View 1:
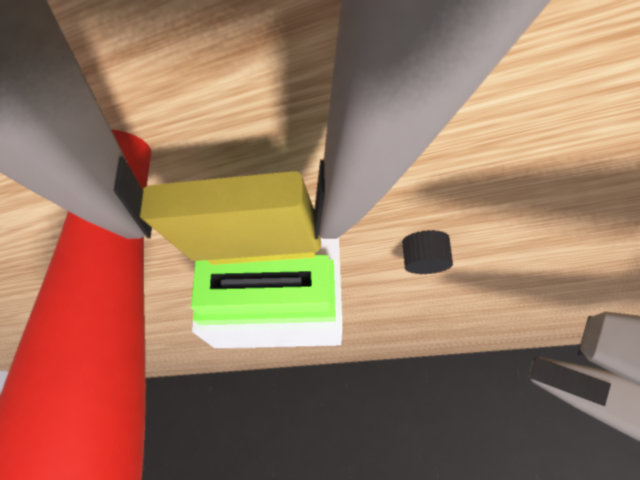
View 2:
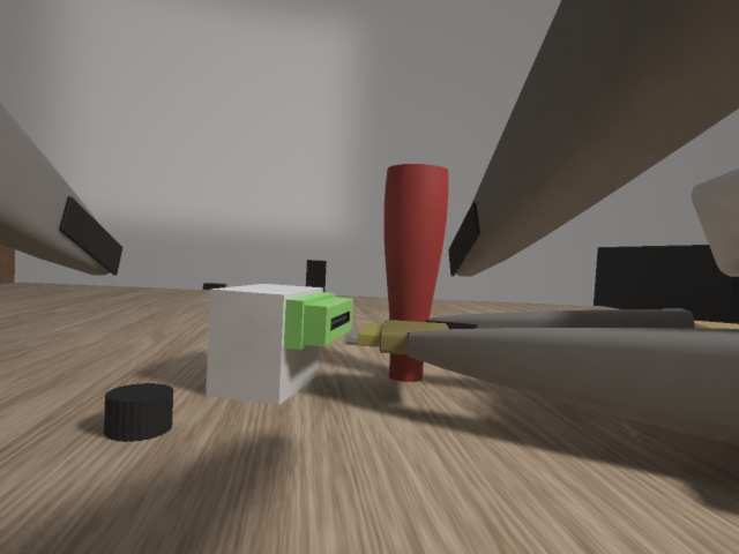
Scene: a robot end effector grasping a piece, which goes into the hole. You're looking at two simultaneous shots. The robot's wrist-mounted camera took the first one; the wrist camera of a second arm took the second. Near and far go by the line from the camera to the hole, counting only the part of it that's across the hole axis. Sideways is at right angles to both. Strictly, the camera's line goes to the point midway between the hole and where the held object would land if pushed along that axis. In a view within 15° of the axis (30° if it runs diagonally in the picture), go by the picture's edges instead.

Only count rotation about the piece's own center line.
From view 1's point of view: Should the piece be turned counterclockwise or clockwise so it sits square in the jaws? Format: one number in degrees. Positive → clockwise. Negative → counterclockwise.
0.0
